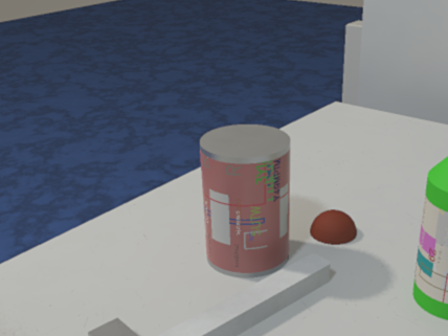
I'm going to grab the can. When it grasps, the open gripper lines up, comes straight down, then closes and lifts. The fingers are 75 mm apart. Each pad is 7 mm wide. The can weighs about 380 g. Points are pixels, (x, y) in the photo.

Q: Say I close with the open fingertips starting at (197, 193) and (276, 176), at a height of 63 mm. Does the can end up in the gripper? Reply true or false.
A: true
